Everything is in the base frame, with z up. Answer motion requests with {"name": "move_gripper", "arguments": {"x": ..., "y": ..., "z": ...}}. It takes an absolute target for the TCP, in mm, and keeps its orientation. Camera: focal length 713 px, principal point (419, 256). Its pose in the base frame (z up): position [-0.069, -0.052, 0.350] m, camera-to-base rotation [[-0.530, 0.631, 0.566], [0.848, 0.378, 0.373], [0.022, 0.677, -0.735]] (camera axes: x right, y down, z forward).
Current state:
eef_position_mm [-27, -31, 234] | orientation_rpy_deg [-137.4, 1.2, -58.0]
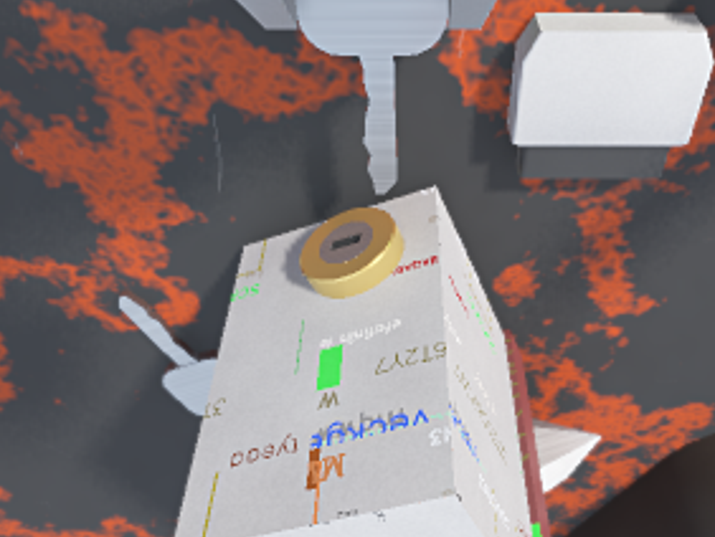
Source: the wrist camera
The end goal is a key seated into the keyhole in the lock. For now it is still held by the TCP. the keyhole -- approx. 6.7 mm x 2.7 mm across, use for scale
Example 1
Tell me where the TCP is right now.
[-27, -31, 234]

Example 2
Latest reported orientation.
[-137.4, 1.2, -58.0]
